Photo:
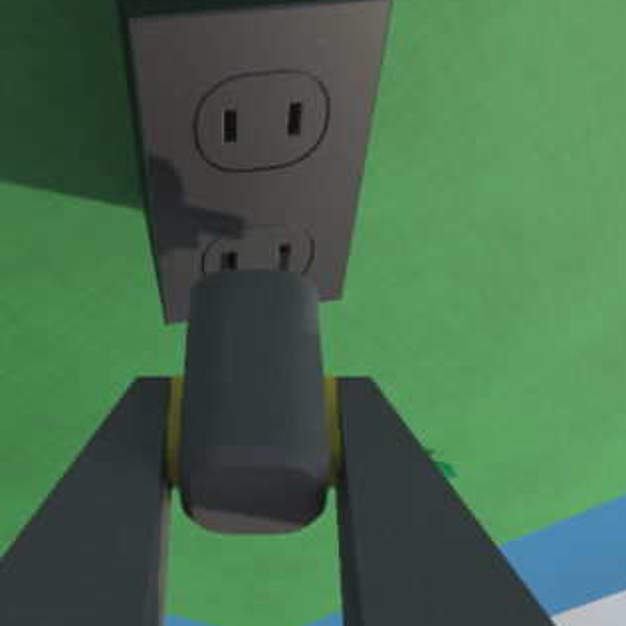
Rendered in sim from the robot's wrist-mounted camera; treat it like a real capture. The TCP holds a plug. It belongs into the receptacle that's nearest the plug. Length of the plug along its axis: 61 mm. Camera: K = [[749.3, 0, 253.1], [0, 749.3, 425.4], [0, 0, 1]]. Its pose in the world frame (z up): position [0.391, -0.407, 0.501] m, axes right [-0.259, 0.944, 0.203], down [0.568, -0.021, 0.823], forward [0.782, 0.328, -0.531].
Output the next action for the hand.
Swing the plug's tail end 10.8 degrees right and 5.4 degrees away from the camera, pivoting on its leading end. Shift the plug 1.1 mm right and 7.2 mm away from the camera. Then guide it straight in.
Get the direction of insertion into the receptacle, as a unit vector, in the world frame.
[0.00, 0.00, -1.00]
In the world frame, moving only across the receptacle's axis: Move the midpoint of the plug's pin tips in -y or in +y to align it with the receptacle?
+y
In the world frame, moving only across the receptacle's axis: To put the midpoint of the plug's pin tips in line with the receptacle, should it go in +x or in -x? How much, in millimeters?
+x, 5.9 mm
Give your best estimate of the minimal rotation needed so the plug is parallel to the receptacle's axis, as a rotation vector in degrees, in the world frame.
[-12, 0, 0]
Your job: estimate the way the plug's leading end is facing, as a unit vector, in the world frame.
[0.00, 0.21, -0.98]
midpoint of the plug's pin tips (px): (253, 262)
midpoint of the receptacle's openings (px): (257, 260)
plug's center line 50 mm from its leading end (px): (253, 450)
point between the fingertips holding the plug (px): (253, 392)
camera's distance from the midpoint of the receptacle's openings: 18.0 cm
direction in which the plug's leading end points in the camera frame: [0.00, -0.81, 0.58]
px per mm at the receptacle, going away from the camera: 3.0
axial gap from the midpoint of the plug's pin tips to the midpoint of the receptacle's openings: 7.1 mm
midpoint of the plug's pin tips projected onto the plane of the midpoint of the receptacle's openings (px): (247, 240)
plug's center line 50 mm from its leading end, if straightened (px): (308, 452)
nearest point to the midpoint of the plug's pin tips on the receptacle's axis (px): (264, 282)
